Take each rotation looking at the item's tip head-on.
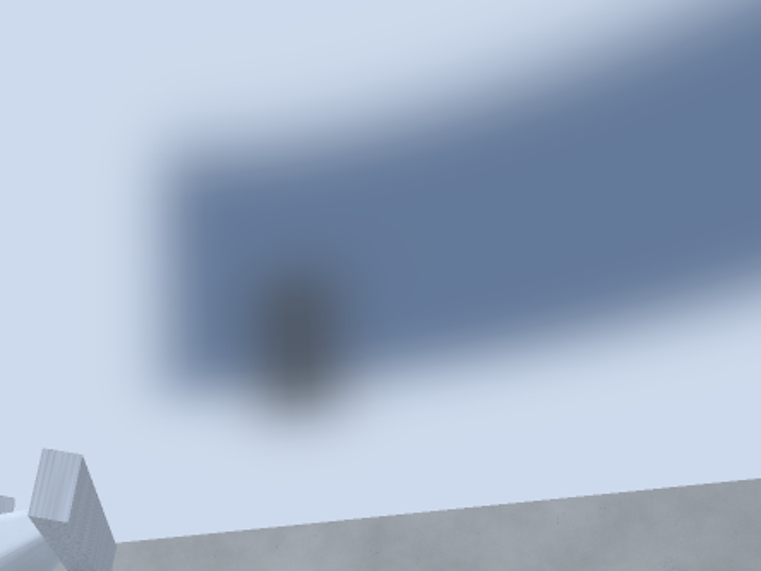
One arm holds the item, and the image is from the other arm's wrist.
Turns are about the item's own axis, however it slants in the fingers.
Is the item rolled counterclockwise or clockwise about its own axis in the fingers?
Clockwise
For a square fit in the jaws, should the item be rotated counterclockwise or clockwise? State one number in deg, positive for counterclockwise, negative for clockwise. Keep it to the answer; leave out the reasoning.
12
